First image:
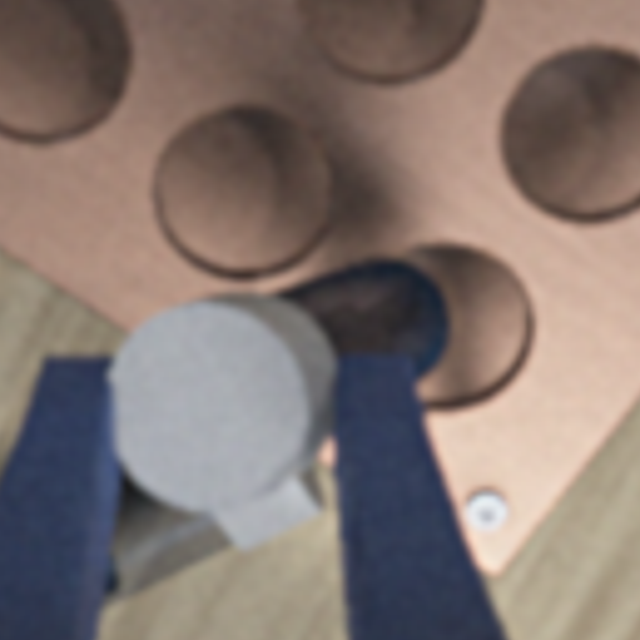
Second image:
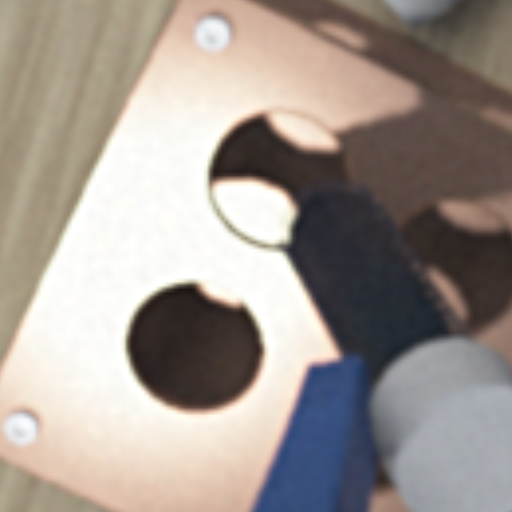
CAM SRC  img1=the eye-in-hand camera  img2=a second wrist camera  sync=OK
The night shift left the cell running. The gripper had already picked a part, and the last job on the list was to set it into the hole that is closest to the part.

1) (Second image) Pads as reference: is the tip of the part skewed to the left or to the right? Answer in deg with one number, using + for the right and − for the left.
-16.9

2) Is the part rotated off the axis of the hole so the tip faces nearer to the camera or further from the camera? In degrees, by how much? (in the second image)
nearer, 2.4°

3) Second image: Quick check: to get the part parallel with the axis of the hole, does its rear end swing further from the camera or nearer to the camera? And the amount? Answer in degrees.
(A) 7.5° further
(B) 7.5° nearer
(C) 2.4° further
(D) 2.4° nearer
D

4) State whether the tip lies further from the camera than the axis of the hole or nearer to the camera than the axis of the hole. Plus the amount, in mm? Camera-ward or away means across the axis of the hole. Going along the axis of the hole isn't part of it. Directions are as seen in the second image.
further, 0.6 mm

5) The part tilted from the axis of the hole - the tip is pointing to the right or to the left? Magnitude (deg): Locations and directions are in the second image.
left, 20.1°

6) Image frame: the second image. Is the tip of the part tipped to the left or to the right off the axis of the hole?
left
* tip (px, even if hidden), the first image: [386, 323]
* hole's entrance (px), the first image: [443, 328]
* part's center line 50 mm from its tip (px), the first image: [219, 401]
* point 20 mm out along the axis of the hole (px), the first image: [460, 400]
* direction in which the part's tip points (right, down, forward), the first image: [0.29, -0.11, 0.95]
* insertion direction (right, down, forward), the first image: [0.00, -0.31, 0.95]
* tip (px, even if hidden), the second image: [328, 226]
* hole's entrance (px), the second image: [278, 182]
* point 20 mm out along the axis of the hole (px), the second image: [261, 227]
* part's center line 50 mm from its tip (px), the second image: [464, 441]
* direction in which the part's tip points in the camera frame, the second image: [-0.31, -0.43, 0.85]
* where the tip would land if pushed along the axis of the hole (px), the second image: [334, 205]
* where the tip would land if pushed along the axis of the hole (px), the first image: [381, 292]
